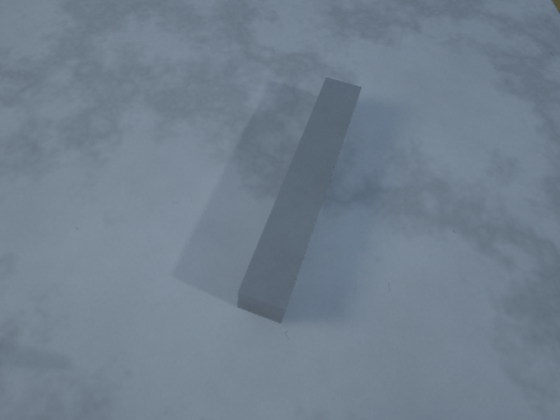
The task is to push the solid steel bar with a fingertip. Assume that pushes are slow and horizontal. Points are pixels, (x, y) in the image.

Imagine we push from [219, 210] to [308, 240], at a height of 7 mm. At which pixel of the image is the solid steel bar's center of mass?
[306, 185]

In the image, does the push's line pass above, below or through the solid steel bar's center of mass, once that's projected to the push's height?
Below it

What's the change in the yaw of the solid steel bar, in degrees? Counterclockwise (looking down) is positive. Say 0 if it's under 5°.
22
